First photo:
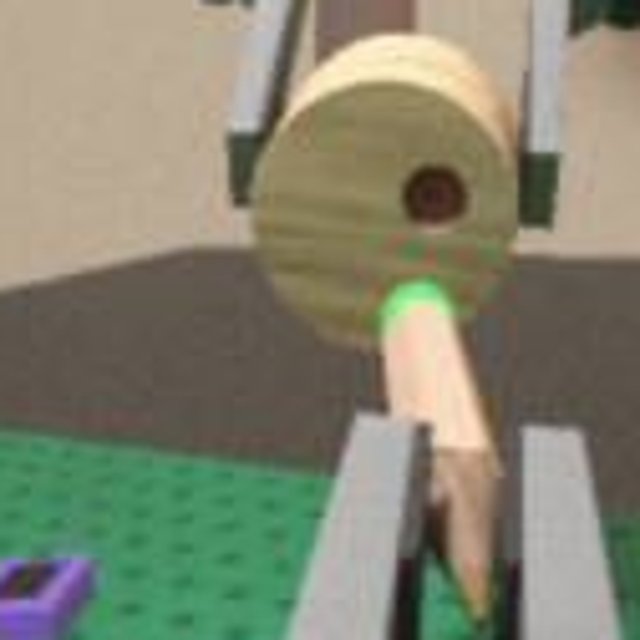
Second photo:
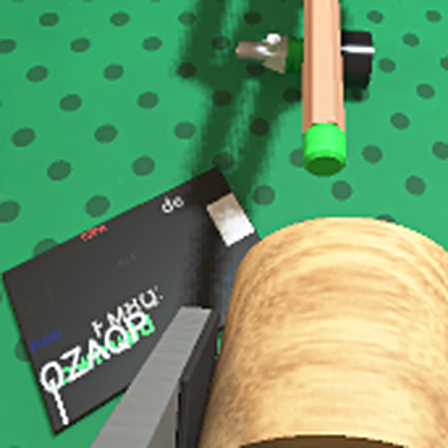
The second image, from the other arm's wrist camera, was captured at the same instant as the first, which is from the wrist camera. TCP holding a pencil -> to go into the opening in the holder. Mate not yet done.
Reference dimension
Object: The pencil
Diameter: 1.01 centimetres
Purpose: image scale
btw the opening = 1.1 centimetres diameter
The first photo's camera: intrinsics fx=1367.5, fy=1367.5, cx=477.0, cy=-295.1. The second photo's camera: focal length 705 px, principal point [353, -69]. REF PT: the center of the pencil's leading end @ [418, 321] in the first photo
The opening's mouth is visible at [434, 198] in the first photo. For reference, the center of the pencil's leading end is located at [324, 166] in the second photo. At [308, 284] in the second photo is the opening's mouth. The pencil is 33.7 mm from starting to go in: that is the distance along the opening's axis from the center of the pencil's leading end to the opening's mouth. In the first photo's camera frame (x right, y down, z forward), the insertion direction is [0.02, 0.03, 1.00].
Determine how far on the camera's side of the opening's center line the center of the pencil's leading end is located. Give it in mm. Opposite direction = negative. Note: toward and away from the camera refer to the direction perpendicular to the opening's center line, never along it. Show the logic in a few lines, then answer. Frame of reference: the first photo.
The first photo: leading end at [418, 321], opening at [434, 198]
The second photo: leading end at [324, 166], opening at [308, 284]
Let g be the gap along the axis, d the offset away from the first photo's camera, and s the offset to the right in the first photo
s ≈ 0.5 mm
In the first photo it looks 16.0 mm out along the axis: 0.31 g + 0.95 d = 16.0
In the second photo it looks 24.3 mm out along the axis: 0.82 g - 0.56 d - 0.1 s = 24.3
Solving: g = 33.7 mm, d = 5.8 mm
Answer: -5.8
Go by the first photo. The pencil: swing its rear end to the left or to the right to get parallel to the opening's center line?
Left
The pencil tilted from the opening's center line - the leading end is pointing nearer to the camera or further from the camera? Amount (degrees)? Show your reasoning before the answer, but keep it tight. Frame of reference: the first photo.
Leading end at [418, 321]
50 mm back along its center line: [444, 445]
If it were straight, that would be at [384, 528]
The difference has a component of 87.3 px nearer to the camera
At about 10.07 px/mm, that's 87.3 / 10.07 = 8.7 mm
Its rear end leans asin(8.7 / 50) = 10° that way, so its leading end points further from the camera
Answer: Further, 10 deg
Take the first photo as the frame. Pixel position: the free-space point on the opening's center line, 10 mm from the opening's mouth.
[431, 219]
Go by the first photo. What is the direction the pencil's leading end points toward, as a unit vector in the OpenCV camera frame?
[-0.10, 0.19, 0.98]
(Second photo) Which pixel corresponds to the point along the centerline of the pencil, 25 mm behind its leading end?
[322, 81]
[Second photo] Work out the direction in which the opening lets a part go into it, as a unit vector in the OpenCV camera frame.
[-0.05, 0.47, -0.88]
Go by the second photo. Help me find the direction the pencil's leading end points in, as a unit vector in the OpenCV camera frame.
[0.05, 0.61, -0.79]
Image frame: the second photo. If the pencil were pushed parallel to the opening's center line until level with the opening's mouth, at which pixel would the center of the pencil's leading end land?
[308, 305]
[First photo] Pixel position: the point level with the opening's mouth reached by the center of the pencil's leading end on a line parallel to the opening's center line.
[431, 235]
